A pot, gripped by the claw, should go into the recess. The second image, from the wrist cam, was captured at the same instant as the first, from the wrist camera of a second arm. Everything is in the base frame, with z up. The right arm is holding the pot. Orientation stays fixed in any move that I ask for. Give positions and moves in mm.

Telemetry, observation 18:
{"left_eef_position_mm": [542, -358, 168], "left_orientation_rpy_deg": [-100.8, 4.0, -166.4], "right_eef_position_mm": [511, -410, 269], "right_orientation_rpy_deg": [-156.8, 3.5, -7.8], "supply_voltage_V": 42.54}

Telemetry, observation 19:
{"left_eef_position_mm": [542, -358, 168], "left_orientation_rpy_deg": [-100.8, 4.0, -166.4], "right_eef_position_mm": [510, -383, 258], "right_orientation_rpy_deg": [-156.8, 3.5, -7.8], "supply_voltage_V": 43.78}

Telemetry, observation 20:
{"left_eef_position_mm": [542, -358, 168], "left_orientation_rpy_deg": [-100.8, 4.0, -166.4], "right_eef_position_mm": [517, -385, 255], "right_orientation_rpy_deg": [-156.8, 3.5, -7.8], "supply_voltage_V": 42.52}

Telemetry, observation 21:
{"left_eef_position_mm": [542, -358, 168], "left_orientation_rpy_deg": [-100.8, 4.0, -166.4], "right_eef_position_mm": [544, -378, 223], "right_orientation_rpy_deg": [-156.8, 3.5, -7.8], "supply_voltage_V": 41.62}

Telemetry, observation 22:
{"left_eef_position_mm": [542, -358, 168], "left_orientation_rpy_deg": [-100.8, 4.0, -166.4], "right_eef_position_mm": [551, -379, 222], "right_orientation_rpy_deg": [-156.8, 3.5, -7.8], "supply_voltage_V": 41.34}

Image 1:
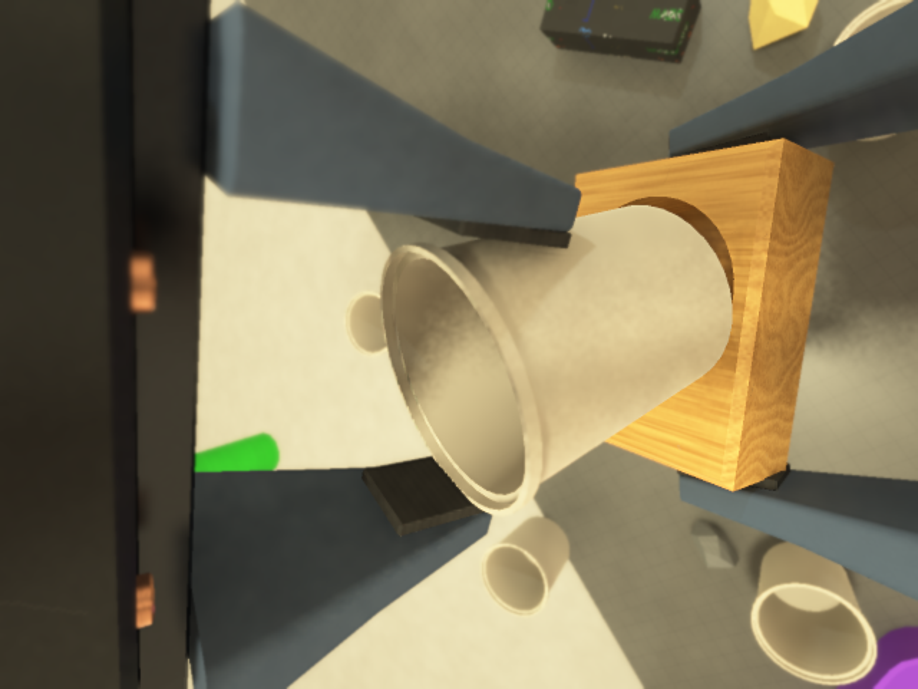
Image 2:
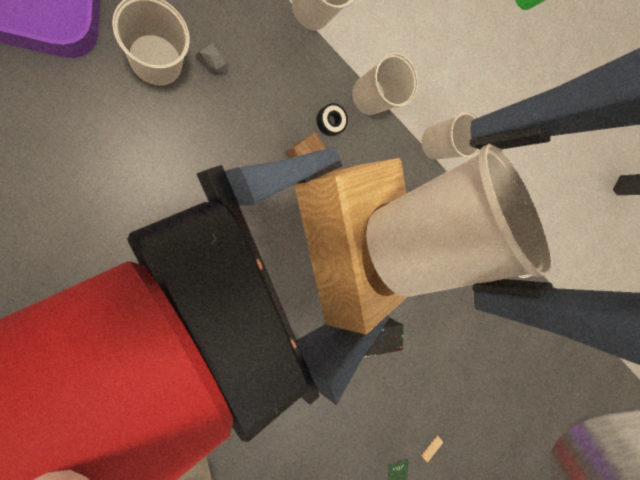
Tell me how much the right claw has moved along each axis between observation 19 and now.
[41, 4, -36]

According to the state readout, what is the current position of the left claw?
[542, -358, 168]

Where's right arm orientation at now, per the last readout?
[-156.8, 3.5, -7.8]
